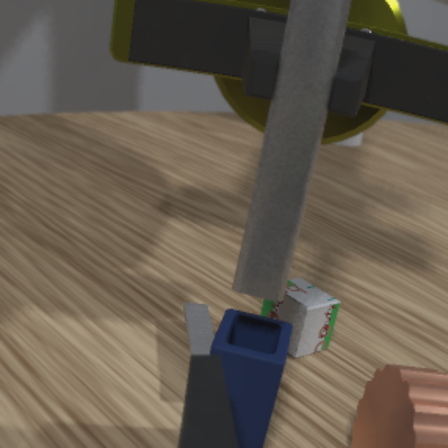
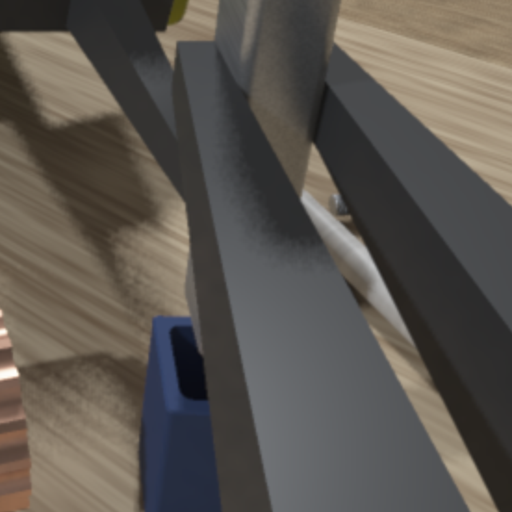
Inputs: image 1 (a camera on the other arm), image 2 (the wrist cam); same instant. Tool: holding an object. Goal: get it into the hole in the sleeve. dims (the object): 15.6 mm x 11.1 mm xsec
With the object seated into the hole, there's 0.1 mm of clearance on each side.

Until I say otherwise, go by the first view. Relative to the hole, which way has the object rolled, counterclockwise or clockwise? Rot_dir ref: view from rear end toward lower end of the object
counterclockwise
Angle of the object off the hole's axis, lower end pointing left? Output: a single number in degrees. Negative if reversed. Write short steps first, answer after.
Lower end at (259, 284)
50 mm back along its center line: (309, 58)
If it were straight, that would be at (304, 57)
The difference has a component of 4.8 px right
At about 5.06 px/mm, that's 4.8 / 5.06 = 0.9 mm
Its rear end leans asin(0.9 / 50) = 1° that way, so its lower end points left
Final answer: +1
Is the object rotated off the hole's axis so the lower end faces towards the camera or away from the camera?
towards
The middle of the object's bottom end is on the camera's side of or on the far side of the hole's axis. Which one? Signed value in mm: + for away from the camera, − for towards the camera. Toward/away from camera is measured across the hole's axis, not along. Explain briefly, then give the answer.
The first view: lower end at (259, 284), hole at (254, 333)
The second view: lower end at (225, 319), hole at (207, 361)
Let g be the gap along the axis, d the offset away from the first view's camera, and s the offset to the right in the first view
s ≈ -1.3 mm
In the first view it looks 10.9 mm out along the axis: 0.89 g + 0.45 d = 10.9
In the second view it looks 7.1 mm out along the axis: 0.68 g - 0.7 d - 0.24 s = 7.1
Solving: g = 11.5 mm, d = 1.5 mm
Final answer: +1.5
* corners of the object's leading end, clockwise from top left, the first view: (238, 266), (285, 277), (282, 303), (230, 290)
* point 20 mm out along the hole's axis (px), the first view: (272, 251)
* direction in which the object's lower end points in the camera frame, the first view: [-0.15, 0.86, 0.49]
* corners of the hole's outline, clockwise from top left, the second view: (167, 324), (232, 326), (252, 402), (180, 399)
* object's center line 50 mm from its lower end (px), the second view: (267, 54)
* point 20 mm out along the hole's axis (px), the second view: (222, 273)
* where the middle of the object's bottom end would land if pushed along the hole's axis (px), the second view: (217, 368)
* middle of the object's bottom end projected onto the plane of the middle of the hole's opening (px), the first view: (249, 329)
